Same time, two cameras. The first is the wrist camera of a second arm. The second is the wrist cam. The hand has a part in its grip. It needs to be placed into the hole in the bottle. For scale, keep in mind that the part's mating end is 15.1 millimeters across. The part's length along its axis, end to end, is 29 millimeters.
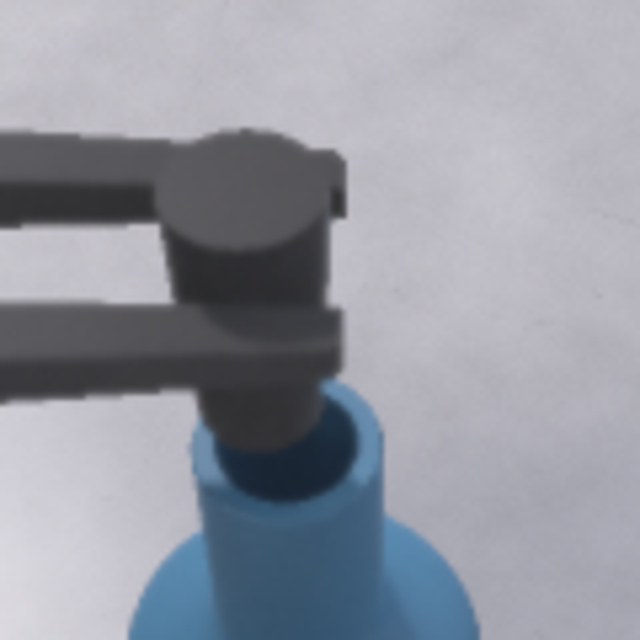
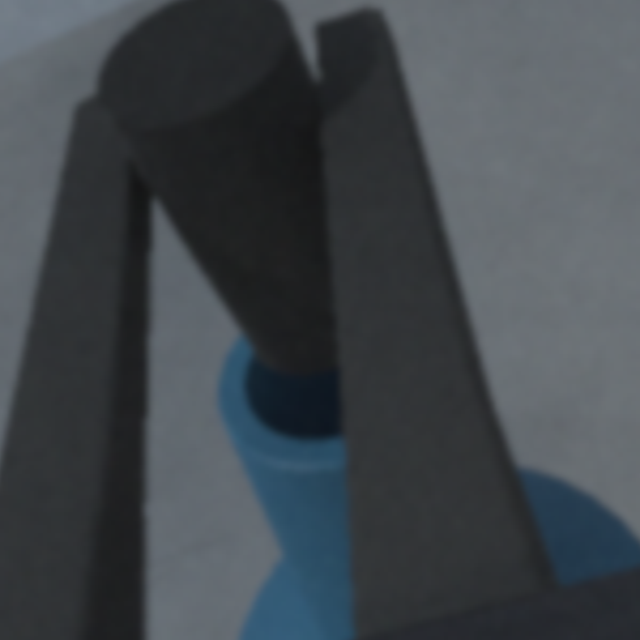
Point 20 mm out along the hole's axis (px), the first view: (277, 321)
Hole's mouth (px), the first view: (286, 443)
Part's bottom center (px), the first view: (260, 403)
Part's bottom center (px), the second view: (320, 311)

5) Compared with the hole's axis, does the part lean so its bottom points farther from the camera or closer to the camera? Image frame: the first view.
Closer

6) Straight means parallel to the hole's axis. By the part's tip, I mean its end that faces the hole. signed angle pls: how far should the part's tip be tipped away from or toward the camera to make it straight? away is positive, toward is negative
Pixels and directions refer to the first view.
+4°

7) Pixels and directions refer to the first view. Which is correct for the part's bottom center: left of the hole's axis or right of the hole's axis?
Left

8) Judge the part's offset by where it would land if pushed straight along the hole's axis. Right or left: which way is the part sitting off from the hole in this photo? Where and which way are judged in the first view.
left
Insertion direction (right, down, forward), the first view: [0.02, 0.51, 0.86]
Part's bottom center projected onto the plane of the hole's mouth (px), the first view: (265, 454)
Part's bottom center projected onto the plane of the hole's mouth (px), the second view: (348, 381)
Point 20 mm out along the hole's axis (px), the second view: (263, 200)
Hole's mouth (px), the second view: (330, 365)
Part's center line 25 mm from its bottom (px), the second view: (212, 92)
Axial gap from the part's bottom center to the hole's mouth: 0.9 cm
